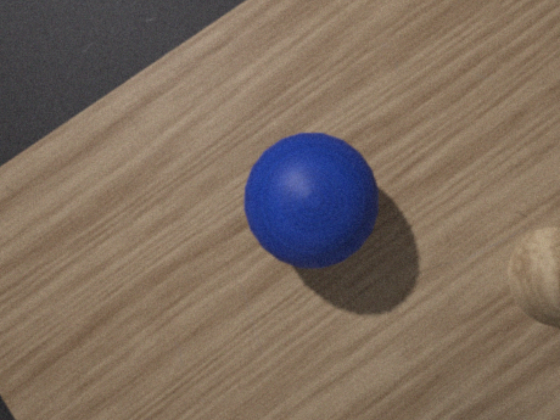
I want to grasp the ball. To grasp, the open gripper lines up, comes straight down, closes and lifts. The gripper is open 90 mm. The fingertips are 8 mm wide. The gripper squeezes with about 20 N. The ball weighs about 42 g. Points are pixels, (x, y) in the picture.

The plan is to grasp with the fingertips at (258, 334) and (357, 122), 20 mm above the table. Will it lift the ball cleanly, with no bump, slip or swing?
Yes
